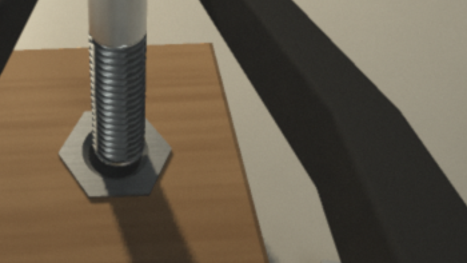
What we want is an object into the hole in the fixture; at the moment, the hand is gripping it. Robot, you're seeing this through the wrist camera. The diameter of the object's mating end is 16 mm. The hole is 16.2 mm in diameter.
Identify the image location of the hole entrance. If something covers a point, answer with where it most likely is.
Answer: (115, 150)

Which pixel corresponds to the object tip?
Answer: (119, 145)

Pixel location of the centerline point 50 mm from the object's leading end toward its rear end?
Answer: (117, 21)

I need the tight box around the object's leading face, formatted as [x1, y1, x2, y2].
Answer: [95, 126, 143, 166]

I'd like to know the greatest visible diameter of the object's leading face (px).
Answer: 48 px

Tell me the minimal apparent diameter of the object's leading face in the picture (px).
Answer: 40 px

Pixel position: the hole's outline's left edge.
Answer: (88, 149)

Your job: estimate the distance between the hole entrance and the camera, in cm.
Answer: 23.6 cm

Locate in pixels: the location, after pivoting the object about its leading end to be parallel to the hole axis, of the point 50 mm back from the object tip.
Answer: (123, 24)

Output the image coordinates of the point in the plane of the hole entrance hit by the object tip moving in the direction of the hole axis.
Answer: (118, 150)

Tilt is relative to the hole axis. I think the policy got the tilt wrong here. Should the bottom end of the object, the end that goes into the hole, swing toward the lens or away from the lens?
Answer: away

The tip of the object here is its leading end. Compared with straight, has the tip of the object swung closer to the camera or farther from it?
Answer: closer

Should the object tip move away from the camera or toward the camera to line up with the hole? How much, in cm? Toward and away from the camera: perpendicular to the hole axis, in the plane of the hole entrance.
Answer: toward, 0.02 cm

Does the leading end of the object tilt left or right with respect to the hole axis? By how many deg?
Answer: right, 2°

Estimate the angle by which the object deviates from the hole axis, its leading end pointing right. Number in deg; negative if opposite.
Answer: +2

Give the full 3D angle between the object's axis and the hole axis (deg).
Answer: 2°
